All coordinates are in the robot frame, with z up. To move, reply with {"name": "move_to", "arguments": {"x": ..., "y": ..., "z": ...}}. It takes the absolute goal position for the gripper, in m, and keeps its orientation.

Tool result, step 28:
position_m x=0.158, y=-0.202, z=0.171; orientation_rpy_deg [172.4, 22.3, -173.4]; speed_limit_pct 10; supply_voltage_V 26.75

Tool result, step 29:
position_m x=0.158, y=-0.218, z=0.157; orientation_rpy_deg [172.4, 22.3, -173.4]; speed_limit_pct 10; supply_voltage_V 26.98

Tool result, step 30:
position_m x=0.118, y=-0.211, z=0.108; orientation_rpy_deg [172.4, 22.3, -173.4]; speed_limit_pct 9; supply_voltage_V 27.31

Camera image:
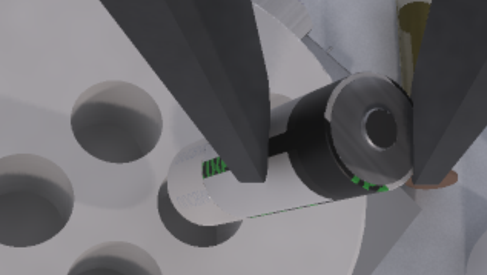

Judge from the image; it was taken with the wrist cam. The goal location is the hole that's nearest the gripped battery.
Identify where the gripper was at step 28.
x=0.158, y=-0.202, z=0.171
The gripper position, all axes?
x=0.118, y=-0.211, z=0.108
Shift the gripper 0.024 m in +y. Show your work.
Now at x=0.118, y=-0.211, z=0.108
Move by x=0.000, y=0.024, z=0.000
x: 0.118 + 0.000 = 0.118
y: -0.211 + 0.024 = -0.187
z: 0.108 + 0.000 = 0.108
Final answer: {"name": "move_to", "arguments": {"x": 0.118, "y": -0.187, "z": 0.108}}
